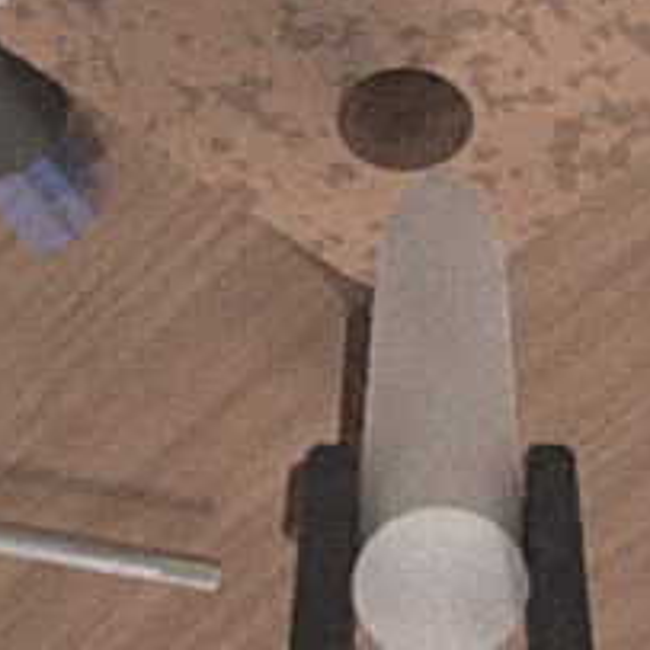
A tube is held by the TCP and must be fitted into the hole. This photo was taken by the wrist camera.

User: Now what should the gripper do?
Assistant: Swing the tube's rear end 15 degrees to the far side, pivoting on its tip. Shift the tube 3.8 mm left. Then slide it straight in.
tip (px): [441, 177]
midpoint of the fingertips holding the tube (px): [440, 487]
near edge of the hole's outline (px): [405, 67]
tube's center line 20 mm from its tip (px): [440, 335]
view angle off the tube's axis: 35 degrees
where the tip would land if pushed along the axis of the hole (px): [441, 113]
